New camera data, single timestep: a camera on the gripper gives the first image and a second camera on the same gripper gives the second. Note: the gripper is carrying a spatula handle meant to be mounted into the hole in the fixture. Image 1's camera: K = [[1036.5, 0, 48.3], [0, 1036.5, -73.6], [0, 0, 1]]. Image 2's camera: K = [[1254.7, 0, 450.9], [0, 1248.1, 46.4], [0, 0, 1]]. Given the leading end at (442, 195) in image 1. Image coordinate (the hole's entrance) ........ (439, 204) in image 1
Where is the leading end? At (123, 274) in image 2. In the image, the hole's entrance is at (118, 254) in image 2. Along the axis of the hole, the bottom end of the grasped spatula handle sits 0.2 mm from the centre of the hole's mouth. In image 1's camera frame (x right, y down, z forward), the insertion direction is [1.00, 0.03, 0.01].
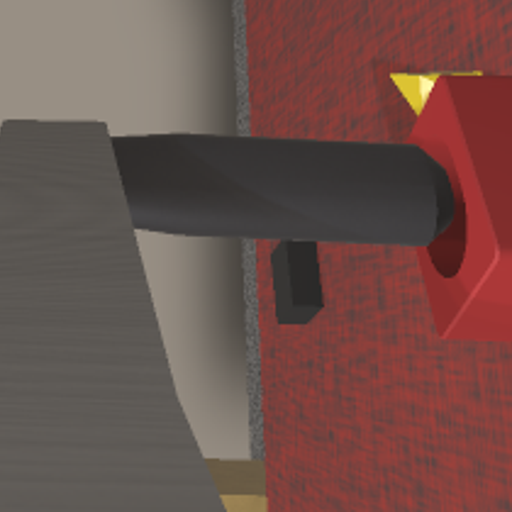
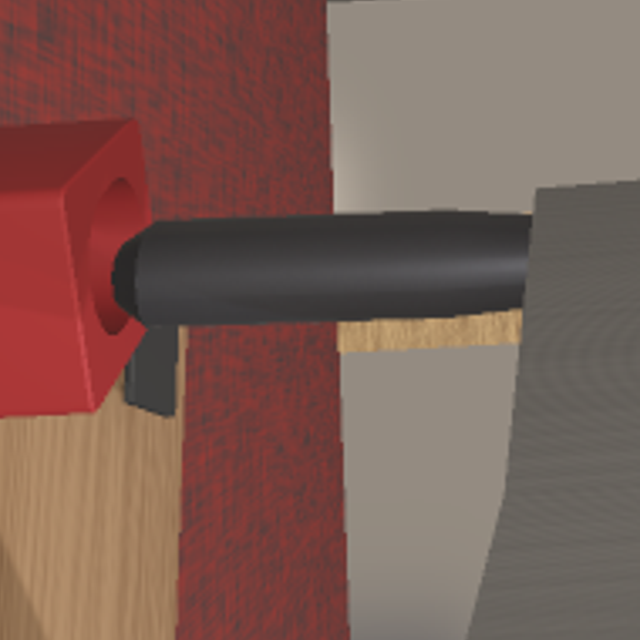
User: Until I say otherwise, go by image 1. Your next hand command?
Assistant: It's lined up and straight, so guide it straight in.

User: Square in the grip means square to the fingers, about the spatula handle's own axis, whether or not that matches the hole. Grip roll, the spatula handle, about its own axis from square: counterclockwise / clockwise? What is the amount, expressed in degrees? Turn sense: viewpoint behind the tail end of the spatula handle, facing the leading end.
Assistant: clockwise, 15.7°

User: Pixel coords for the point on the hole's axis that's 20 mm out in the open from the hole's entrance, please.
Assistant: (317, 201)

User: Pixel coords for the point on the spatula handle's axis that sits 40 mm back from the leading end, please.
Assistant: (195, 184)

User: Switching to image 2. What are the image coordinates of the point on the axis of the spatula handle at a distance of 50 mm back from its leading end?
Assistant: (504, 261)

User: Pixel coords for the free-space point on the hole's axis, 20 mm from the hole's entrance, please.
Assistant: (270, 245)

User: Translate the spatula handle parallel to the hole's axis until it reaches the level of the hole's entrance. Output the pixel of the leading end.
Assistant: (121, 274)

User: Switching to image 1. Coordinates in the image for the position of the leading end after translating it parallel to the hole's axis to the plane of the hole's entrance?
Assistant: (444, 195)

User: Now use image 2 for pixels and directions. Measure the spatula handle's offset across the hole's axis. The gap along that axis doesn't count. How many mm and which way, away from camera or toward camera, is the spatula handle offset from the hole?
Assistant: 1.0 mm away from the camera.
